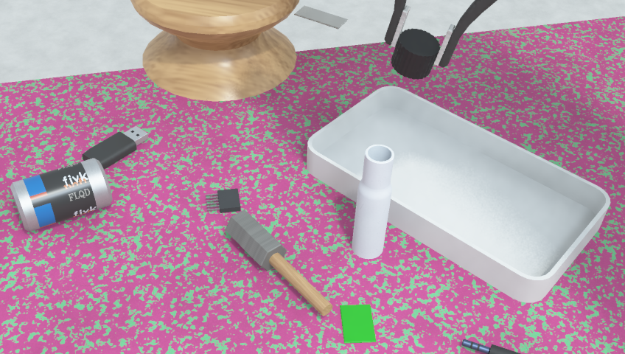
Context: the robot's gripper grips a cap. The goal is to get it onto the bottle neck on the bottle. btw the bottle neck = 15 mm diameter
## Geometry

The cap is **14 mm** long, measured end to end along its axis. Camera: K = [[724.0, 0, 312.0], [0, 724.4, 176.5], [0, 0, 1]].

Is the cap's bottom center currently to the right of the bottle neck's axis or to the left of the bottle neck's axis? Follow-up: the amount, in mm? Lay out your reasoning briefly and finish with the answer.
Bottom at [410, 65], bottle neck at [379, 153]
Gap along the axis ≈ 49.0 mm
Pushed straight on, it lands at [398, 145]
Its miss has a component of 17.5 px to the right
Scale that way ≈ 1.96 px/mm
Offset = 17.5 / 1.96 = 8.9 mm
Answer: 8.9 mm right

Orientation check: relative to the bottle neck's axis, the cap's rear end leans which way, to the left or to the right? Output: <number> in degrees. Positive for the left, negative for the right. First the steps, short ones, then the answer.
Bottom at [410, 65]
10 mm back along its center line: [417, 48]
If it were straight, that would be at [413, 46]
The difference has a component of 3.8 px to the right
At about 2.18 px/mm, that's 3.8 / 2.18 = 1.7 mm
Its rear end leans asin(1.7 / 10) = 10° that way, so its bottom points to the left
Answer: -10

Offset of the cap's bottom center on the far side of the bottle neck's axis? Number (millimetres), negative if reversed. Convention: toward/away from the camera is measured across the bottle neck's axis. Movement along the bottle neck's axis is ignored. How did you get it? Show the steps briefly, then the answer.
Bottom at [410, 65], bottle neck at [379, 153]
Gap along the axis ≈ 49.0 mm
Pushed straight on, it lands at [398, 145]
Its miss has a component of 10.8 px further from the camera
Scale that way ≈ 1.25 px/mm
Offset = 10.8 / 1.25 = 8.6 mm
Answer: 8.6
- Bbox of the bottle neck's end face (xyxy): [365, 144, 394, 163]
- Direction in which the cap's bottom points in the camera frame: [-0.19, 0.63, 0.75]
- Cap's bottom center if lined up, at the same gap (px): [390, 73]
